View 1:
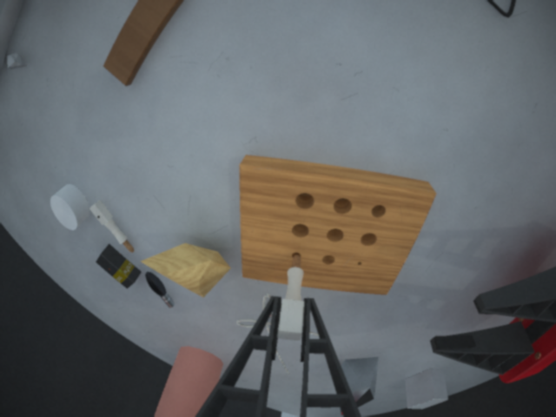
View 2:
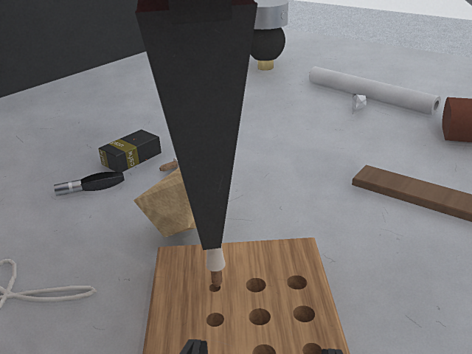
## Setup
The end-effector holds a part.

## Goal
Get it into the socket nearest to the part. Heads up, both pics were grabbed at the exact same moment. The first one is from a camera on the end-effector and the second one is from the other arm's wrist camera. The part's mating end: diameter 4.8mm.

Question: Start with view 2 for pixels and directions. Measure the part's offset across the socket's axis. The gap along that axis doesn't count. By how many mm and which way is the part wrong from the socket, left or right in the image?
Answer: 1.3 mm right
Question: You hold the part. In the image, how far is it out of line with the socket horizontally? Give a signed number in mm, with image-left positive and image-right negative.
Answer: -1.3 mm
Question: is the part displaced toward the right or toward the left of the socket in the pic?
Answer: toward the right
